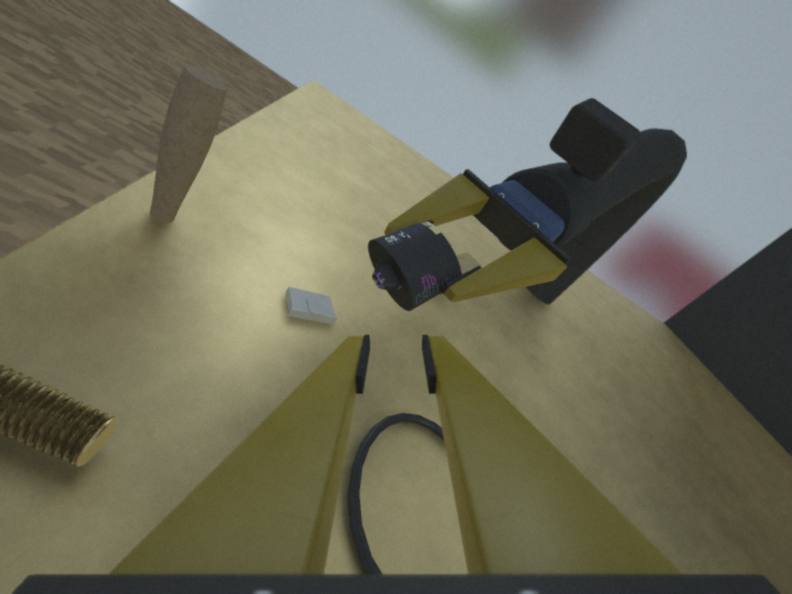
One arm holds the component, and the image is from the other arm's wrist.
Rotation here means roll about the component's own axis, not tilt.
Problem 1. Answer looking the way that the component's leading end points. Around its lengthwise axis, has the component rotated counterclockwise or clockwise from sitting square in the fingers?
Counterclockwise
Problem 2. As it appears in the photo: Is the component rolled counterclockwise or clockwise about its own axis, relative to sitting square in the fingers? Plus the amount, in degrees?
17° clockwise
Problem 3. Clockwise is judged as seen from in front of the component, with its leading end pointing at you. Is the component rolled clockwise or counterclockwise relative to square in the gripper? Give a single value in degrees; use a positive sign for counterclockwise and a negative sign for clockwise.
-17
